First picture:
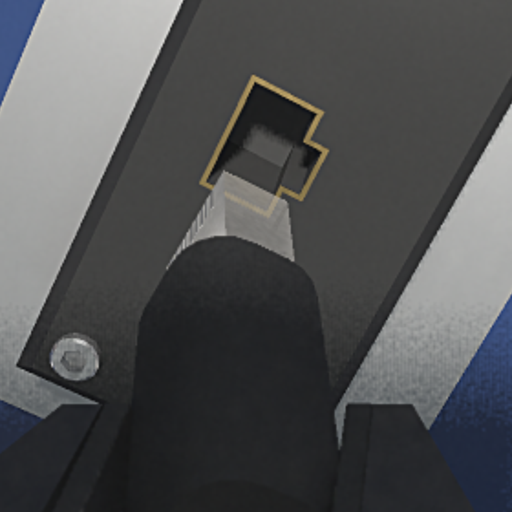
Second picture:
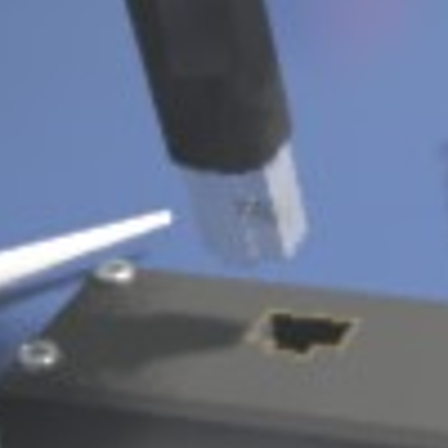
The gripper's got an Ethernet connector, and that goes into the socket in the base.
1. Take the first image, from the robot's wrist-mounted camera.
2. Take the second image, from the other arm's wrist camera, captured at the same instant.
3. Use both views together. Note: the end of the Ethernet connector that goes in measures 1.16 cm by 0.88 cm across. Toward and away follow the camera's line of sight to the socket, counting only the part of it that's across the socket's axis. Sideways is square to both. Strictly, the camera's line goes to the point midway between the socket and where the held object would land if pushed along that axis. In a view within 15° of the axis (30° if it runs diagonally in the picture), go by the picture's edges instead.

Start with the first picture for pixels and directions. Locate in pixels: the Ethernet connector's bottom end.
(226, 234)

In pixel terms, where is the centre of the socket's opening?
(261, 148)

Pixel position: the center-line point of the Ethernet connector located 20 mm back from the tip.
(229, 345)

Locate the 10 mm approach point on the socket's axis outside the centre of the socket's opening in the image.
(248, 178)

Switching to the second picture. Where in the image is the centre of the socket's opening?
(303, 330)

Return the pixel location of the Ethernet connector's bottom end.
(256, 241)

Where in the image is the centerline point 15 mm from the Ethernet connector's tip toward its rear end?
(231, 143)

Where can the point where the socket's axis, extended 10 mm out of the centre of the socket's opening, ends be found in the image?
(296, 262)

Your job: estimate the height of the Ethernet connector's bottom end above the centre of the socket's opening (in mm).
12.6

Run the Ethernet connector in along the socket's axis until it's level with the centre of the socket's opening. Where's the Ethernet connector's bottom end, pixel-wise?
(266, 328)

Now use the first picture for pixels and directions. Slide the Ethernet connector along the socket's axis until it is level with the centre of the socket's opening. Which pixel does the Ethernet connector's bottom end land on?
(244, 191)

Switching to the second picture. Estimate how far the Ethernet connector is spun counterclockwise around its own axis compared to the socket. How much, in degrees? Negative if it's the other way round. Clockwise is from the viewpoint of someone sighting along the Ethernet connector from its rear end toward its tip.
-3

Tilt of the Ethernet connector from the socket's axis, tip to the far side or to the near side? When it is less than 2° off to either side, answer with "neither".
far side

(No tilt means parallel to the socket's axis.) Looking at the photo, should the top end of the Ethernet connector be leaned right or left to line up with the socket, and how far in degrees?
Right, 6°

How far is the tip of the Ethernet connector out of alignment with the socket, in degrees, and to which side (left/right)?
6 degrees, right

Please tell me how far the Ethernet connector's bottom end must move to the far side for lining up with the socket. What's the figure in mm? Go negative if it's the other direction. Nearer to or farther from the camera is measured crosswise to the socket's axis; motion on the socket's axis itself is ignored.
-1.7
